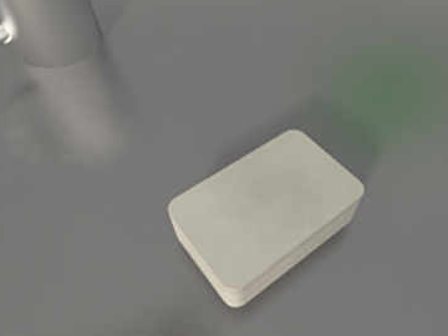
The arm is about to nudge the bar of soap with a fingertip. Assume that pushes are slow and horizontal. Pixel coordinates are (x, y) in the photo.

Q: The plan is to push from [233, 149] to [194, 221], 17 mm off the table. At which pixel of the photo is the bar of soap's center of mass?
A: [267, 210]

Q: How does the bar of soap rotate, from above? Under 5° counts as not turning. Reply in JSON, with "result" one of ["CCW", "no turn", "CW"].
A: {"result": "CCW"}
